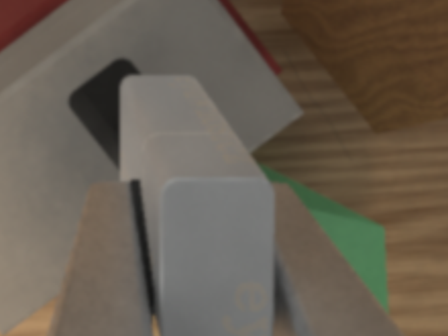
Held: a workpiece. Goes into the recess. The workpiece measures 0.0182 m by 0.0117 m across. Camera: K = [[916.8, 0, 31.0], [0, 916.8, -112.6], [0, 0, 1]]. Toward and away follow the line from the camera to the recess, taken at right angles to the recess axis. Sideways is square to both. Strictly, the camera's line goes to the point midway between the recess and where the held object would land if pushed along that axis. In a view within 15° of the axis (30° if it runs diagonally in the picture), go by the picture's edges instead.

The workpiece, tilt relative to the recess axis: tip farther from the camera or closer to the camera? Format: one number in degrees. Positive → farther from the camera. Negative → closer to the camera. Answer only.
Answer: 4
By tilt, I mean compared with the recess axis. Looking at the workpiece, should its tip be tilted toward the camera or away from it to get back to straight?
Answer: toward
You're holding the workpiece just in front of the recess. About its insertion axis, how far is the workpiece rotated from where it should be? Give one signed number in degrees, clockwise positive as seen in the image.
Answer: +38°
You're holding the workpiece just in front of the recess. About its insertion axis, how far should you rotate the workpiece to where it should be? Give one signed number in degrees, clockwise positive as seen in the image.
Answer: -38°
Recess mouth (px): [129, 121]
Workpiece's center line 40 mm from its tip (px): [211, 252]
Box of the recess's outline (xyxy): [62, 52, 194, 188]
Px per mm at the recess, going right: 6.2
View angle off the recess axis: 21°
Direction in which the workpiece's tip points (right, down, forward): [0.00, -0.04, 1.00]
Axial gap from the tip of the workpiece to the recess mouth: 10 mm
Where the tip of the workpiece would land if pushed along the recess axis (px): [148, 111]
